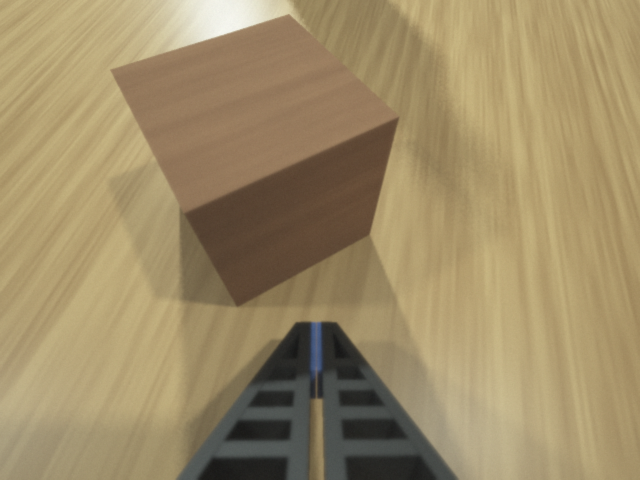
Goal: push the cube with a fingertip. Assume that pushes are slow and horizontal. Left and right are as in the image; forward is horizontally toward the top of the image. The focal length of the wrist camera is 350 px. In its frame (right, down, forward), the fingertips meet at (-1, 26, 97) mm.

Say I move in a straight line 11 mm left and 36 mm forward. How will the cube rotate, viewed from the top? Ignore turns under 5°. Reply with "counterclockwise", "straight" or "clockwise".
straight

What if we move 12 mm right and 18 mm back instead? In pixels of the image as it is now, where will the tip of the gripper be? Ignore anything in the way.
(364, 403)

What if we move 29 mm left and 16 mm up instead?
(194, 315)
